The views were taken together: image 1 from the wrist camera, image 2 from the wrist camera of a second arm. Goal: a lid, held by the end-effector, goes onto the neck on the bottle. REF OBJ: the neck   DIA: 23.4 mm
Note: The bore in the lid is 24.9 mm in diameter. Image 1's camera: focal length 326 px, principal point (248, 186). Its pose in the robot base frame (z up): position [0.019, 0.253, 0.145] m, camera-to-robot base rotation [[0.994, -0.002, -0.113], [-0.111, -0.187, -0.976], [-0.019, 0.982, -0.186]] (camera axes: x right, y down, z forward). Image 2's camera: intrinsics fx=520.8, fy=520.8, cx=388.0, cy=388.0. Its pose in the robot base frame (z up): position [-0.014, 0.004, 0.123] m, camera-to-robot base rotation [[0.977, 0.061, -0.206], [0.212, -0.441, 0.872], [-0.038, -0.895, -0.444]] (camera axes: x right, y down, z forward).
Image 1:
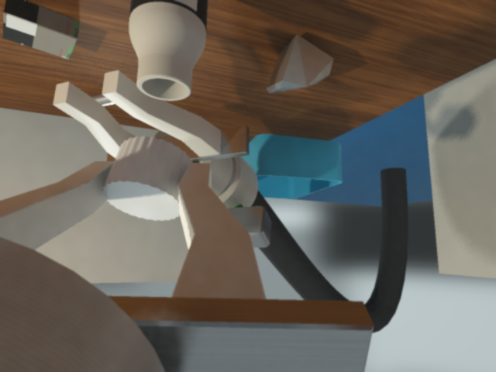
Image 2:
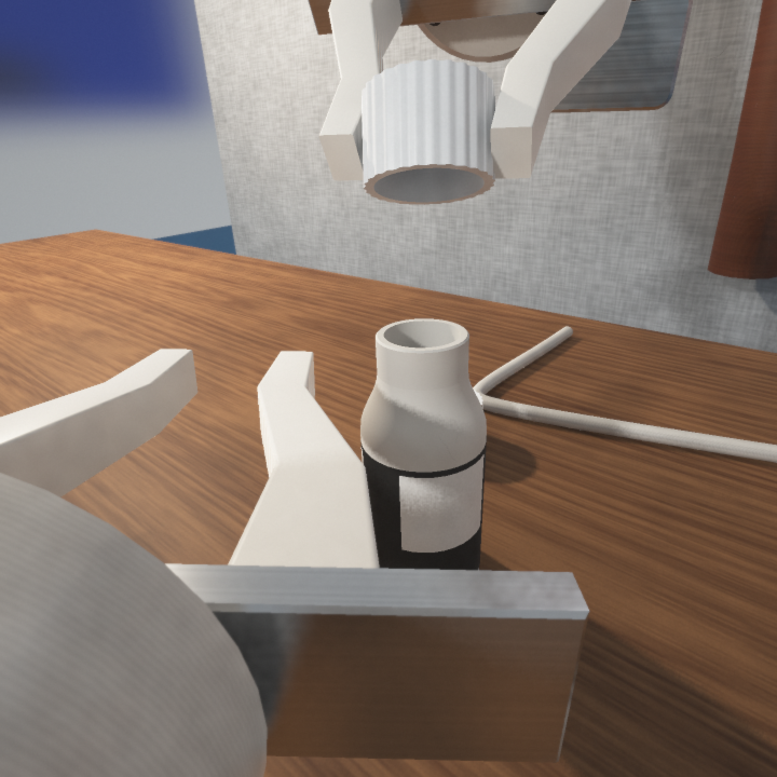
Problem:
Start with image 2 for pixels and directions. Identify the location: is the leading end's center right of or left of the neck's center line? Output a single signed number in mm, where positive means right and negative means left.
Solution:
+1.8

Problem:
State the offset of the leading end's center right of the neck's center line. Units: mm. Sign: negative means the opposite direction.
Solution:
+1.8

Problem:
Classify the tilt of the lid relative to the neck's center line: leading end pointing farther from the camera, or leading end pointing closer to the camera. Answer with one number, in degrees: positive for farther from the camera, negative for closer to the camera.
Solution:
-22

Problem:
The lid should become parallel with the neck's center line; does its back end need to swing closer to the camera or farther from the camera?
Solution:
Closer

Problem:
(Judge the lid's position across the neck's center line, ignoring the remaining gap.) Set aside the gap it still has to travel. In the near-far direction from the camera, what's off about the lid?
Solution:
It's too far from the camera.

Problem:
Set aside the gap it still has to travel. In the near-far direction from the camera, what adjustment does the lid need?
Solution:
Move it nearer the camera.

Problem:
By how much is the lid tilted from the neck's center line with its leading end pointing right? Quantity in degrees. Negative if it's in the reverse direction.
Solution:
0
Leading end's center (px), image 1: (157, 160)
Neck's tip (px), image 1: (164, 89)
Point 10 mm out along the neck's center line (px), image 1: (162, 110)
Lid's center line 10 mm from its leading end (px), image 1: (150, 180)
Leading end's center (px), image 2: (428, 186)
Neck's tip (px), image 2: (422, 333)
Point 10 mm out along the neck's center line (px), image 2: (421, 294)
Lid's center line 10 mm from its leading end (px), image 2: (428, 141)
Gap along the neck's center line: 33.6 mm
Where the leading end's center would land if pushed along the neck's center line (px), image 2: (429, 327)
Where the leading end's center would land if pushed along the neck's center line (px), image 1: (162, 83)

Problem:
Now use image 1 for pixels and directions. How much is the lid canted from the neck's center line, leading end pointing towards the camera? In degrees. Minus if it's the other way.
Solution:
-19

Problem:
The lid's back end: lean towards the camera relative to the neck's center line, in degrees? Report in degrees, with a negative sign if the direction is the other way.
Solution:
+19
